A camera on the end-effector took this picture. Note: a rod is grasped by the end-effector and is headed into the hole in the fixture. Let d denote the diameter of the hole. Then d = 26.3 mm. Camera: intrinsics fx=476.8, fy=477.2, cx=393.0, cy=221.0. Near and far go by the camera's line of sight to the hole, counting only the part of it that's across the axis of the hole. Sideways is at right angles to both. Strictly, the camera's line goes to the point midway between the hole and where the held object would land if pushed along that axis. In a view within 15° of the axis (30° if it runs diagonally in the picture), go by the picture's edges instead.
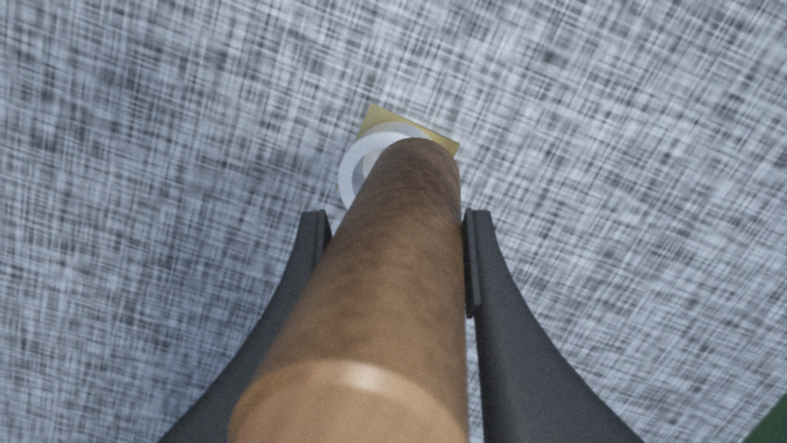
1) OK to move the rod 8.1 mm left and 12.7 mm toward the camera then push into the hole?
Not yet. That move goes the wrong way. Tilt the rod's back end 2° toward the camera, pivoting on its tip. Move the rod 8.1 mm left and 12.7 mm away from the camera. Then push it straight in.
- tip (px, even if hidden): (415, 179)
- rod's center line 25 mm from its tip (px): (408, 209)
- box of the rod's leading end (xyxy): [377, 141, 454, 215]
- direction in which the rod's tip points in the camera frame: [0.12, -0.38, 0.92]
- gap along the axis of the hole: 27.1 mm
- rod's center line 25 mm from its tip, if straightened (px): (408, 205)
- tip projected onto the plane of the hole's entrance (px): (421, 159)
